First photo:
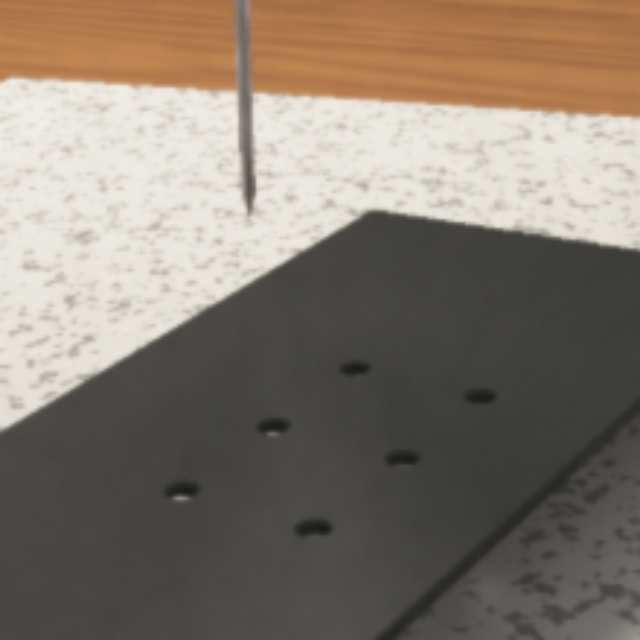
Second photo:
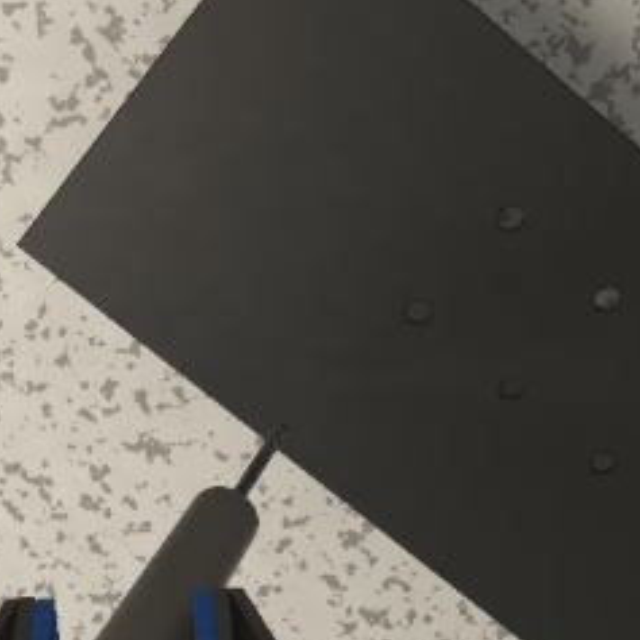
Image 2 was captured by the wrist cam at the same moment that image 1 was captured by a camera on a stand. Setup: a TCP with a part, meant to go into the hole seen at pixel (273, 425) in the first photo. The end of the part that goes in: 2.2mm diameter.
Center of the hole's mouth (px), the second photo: (513,390)
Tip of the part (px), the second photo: (284,423)

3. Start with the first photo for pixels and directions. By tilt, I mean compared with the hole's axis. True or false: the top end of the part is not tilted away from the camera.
False
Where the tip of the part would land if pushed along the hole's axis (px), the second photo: (290,382)
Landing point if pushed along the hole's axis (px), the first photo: (258,321)
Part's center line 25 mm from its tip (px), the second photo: (244,486)

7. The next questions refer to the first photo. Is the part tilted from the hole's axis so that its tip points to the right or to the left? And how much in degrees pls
Left, 3 degrees

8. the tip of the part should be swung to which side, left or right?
right
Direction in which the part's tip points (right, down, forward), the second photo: [0.35, -0.37, 0.86]
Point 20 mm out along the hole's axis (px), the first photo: (262,288)
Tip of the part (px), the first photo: (249,217)

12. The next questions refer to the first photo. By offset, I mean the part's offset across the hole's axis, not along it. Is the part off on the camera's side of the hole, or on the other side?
the other side
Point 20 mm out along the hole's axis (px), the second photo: (526,442)
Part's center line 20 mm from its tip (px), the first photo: (244,80)
